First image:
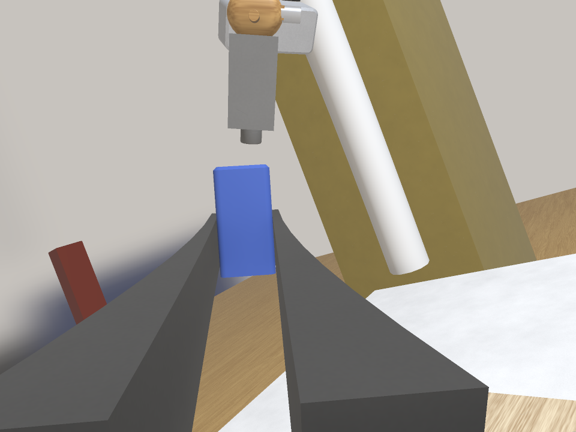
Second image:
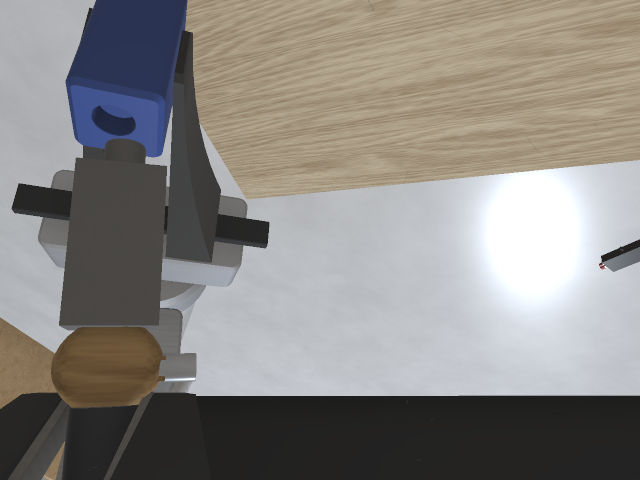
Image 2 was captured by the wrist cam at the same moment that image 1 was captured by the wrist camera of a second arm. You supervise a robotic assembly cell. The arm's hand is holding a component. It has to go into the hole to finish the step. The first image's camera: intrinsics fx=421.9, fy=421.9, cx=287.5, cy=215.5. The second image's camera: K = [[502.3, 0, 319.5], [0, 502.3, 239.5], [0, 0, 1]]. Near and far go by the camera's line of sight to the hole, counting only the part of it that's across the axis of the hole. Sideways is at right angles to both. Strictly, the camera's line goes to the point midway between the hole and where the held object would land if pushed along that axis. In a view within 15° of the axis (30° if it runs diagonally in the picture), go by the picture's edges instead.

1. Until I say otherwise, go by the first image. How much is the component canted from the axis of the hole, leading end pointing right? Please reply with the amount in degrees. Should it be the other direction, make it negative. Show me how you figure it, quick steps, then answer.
Leading end at [250, 142]
30 mm back along its center line: [253, 59]
If it were straight, that would be at [245, 62]
The difference has a component of 7.5 px right
At about 2.72 px/mm, that's 7.5 / 2.72 = 2.8 mm
Its tail end leans asin(2.8 / 30) = 5° that way, so its leading end points left
So: -5

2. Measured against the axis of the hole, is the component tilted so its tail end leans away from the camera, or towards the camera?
towards

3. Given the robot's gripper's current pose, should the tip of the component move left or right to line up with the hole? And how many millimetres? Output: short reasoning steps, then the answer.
Leading end at [250, 142], hole at [240, 167]
Gap along the axis ≈ 9.4 mm
Pushed straight in, it lands at [252, 167]
Its miss has a component of 12.0 px right
Scale that way ≈ 2.64 px/mm
Offset = 12.0 / 2.64 = 4.5 mm
So: left, 4.5 mm
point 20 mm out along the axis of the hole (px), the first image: [236, 113]
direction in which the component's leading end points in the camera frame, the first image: [-0.06, 0.94, 0.34]
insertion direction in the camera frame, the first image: [0.06, 1.00, 0.07]
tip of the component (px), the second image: [125, 146]
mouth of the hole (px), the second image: [113, 120]
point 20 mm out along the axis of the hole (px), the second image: [92, 192]
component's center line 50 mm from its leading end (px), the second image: [107, 395]
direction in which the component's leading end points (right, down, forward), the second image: [-0.03, -0.97, 0.25]
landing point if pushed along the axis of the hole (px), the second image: [134, 114]
